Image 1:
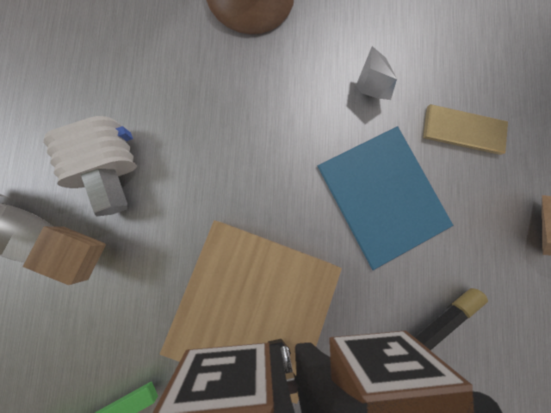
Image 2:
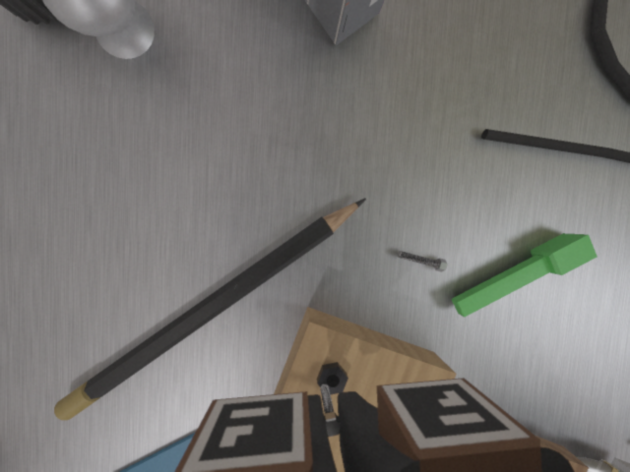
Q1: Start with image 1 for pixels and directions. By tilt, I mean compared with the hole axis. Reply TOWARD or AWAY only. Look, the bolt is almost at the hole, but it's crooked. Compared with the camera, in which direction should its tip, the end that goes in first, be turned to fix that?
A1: AWAY

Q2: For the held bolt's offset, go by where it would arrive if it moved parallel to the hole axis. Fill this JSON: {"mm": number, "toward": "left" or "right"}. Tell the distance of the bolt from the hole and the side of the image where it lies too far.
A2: {"mm": 3, "toward": "right"}

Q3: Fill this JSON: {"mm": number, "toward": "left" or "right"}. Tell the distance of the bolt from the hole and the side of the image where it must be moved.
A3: {"mm": 3, "toward": "left"}

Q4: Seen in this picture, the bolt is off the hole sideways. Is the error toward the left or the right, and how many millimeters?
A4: Toward the right, 3 mm

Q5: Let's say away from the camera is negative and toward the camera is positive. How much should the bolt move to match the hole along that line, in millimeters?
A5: -2 mm

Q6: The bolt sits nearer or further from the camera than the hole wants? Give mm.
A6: Nearer, 2 mm.
